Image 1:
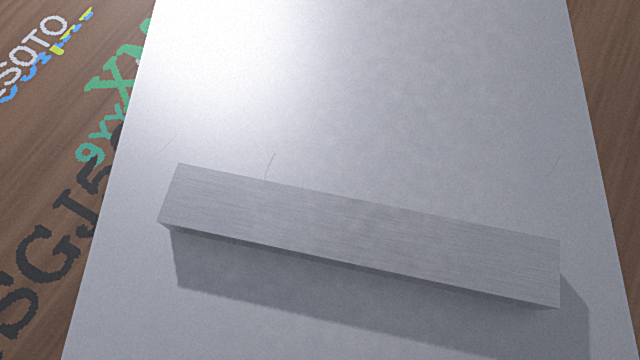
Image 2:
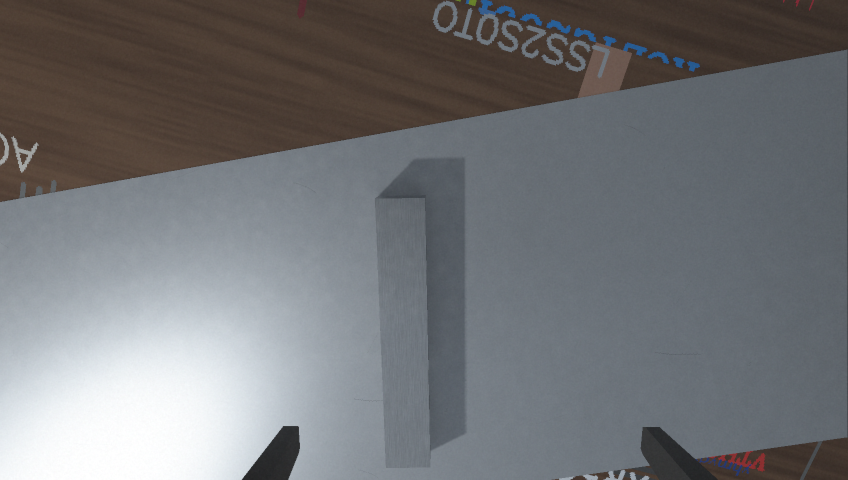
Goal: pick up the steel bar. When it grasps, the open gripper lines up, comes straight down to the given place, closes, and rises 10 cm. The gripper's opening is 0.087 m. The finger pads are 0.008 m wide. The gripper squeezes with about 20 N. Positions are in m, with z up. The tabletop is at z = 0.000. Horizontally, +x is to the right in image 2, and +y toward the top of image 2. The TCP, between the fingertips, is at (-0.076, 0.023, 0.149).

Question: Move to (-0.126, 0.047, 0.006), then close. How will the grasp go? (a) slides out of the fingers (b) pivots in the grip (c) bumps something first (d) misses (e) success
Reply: b

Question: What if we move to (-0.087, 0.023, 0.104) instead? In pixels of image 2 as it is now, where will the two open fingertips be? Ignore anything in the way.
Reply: (304, 358) and (550, 358)

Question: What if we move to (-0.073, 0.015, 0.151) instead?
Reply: (309, 469) and (651, 470)
